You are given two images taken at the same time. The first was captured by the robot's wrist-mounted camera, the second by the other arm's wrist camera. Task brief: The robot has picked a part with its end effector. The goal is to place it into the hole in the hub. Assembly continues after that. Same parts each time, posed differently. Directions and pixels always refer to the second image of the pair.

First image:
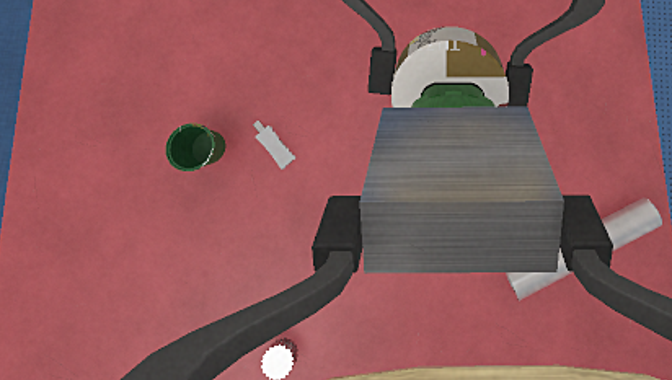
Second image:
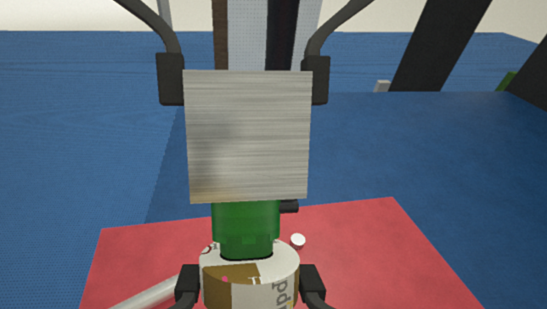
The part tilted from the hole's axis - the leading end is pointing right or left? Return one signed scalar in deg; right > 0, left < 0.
0
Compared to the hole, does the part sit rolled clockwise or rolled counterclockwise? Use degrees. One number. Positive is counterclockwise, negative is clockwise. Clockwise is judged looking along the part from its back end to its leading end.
0
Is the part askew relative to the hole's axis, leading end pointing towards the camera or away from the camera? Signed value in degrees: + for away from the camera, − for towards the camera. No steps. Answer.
0
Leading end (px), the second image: [246, 251]
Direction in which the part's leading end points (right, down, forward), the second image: [0.01, 0.98, 0.22]

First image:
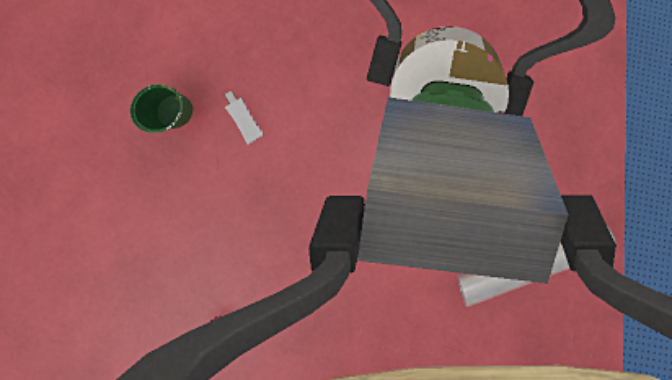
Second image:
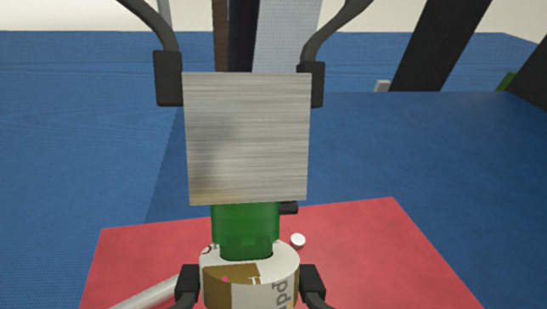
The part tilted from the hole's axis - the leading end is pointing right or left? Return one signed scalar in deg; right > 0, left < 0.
0
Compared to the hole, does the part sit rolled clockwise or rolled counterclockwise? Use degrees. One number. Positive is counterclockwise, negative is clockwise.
0
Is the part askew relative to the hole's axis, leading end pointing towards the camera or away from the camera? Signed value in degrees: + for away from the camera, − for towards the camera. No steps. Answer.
0
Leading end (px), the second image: [246, 252]
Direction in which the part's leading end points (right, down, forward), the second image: [0.02, 0.98, 0.22]

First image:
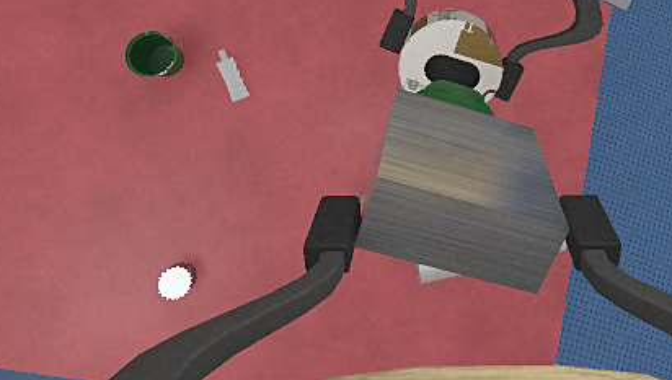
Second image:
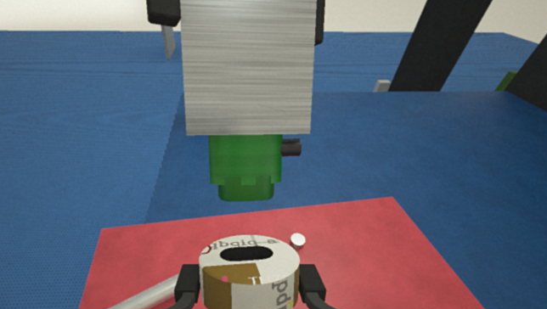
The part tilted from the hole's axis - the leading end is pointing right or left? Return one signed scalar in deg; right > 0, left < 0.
0
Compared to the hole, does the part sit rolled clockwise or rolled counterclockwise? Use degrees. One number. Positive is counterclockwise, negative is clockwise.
0
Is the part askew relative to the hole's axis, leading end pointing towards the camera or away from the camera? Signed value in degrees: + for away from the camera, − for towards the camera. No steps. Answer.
0
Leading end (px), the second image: [246, 197]
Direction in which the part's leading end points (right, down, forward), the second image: [0.01, 0.98, 0.22]

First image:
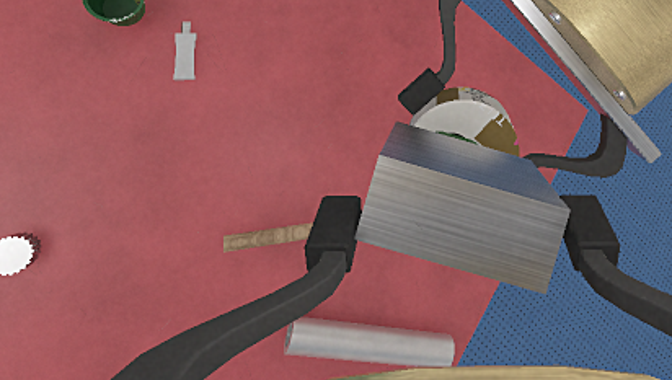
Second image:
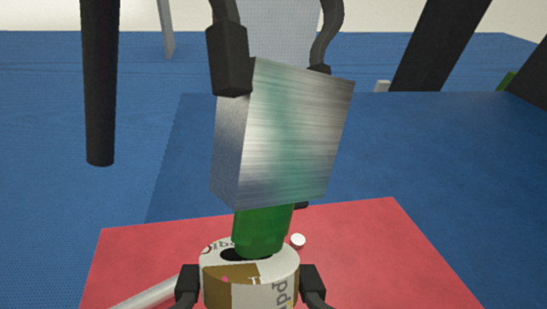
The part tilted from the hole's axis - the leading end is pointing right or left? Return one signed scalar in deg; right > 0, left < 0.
-9
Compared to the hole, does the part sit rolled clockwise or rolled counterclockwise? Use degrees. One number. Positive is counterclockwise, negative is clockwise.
+25
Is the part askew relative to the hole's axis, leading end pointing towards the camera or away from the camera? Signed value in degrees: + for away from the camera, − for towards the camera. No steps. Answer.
+7
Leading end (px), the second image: [258, 248]
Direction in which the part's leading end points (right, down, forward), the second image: [-0.13, 0.93, 0.35]

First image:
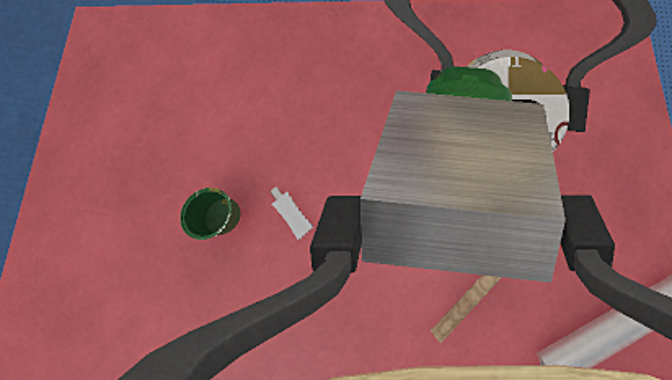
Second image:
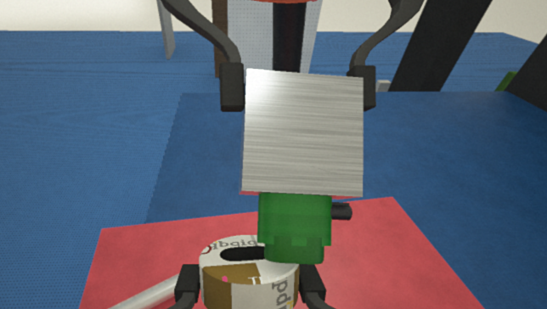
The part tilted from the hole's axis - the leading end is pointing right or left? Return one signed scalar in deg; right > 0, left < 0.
-1
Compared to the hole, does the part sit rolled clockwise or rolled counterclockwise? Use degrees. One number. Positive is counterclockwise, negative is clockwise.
-4
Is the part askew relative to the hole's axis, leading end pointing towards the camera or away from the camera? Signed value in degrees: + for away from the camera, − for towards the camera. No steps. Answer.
-18
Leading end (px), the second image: [293, 260]
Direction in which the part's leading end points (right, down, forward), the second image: [-0.05, 0.99, -0.09]

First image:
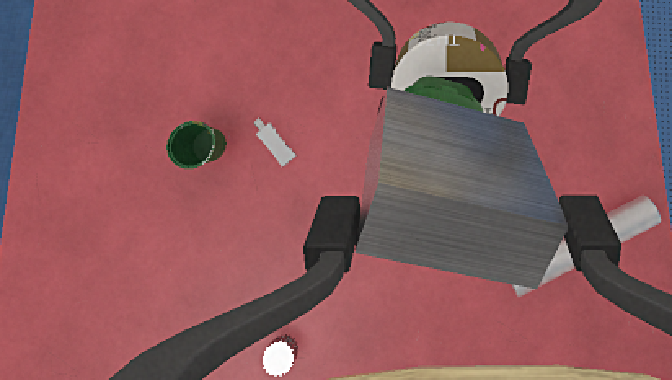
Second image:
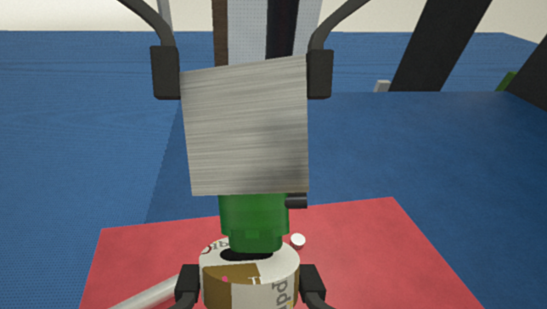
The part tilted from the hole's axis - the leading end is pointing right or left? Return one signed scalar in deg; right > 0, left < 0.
+4
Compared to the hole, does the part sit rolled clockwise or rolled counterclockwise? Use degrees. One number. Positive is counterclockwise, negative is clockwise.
-18
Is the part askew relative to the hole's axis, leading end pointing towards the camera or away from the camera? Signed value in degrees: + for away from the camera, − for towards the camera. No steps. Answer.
-1
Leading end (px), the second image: [255, 246]
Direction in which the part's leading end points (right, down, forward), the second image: [0.08, 0.98, 0.19]
